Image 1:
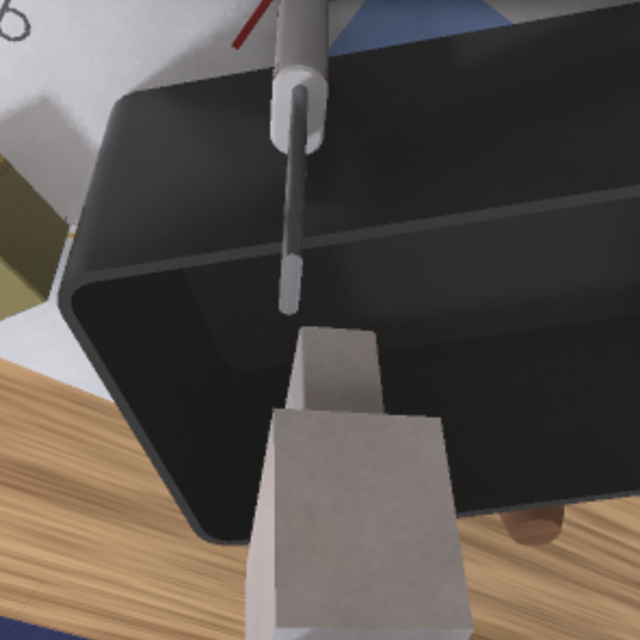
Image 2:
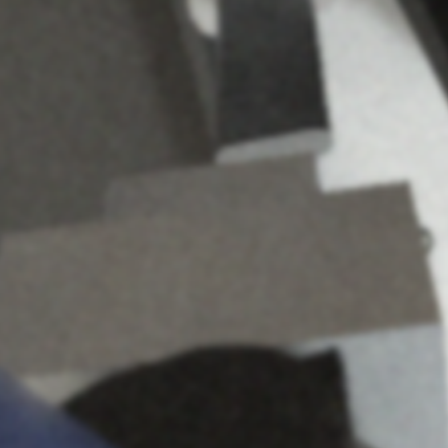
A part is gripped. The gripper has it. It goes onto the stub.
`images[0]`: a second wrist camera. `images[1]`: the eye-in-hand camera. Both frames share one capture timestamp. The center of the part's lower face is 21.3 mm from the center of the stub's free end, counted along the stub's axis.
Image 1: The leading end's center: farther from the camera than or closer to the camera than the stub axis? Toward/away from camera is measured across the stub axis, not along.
Closer

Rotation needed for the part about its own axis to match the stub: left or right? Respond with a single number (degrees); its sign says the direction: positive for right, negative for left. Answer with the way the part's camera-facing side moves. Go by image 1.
-3.6

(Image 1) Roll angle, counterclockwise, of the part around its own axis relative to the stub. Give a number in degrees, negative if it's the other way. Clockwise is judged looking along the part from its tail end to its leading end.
-3.6

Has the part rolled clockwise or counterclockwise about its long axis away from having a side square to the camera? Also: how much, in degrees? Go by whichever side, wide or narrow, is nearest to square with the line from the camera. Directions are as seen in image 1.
Clockwise, 10.8°
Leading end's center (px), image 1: (327, 376)
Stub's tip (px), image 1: (290, 285)
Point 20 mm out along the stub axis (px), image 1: (285, 390)
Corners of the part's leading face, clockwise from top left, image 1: (300, 323), (376, 329), (350, 422), (282, 418)
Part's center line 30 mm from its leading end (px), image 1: (339, 592)
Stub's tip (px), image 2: (274, 151)
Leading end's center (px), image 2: (219, 212)
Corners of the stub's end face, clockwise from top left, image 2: (214, 149), (330, 127), (334, 153), (220, 175)
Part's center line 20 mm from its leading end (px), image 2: (220, 317)
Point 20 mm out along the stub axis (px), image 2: (281, 246)
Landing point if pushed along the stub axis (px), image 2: (218, 113)
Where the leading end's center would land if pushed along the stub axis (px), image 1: (328, 264)
